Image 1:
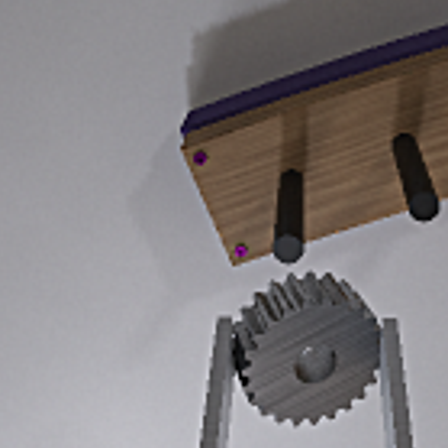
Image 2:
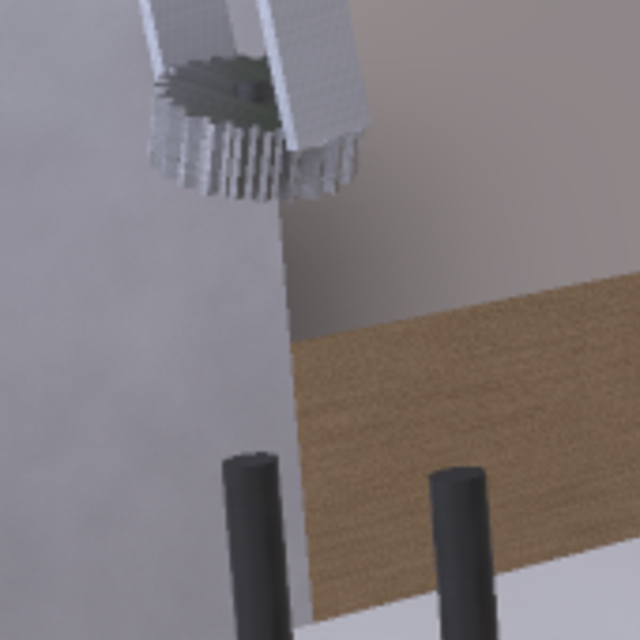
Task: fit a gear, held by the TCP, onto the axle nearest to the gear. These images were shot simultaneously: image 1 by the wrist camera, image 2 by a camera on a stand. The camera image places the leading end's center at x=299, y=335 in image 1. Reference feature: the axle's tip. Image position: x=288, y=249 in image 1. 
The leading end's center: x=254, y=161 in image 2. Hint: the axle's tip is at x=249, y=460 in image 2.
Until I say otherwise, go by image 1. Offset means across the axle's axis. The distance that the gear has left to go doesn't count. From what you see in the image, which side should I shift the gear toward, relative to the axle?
The left
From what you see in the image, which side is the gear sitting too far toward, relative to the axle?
The right
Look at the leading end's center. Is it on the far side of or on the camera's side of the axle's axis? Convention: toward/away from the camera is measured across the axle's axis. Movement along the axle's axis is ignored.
camera's side
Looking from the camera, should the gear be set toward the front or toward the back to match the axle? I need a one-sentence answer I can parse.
It should be set toward the back.
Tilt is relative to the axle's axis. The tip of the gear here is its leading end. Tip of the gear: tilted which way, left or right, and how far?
17° to the left
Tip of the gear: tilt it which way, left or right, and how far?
17° to the right
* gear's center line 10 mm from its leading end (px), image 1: x=312, y=359
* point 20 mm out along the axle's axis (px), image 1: x=286, y=284
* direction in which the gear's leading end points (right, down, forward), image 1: [-0.31, -0.50, 0.81]
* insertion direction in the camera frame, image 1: [-0.01, -0.53, 0.85]
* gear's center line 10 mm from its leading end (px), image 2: x=259, y=104
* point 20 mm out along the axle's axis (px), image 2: x=239, y=340
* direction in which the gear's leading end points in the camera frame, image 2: [-0.16, 0.95, 0.28]
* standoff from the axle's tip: 49.3 mm
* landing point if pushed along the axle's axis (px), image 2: x=279, y=458
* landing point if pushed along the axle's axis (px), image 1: x=301, y=239
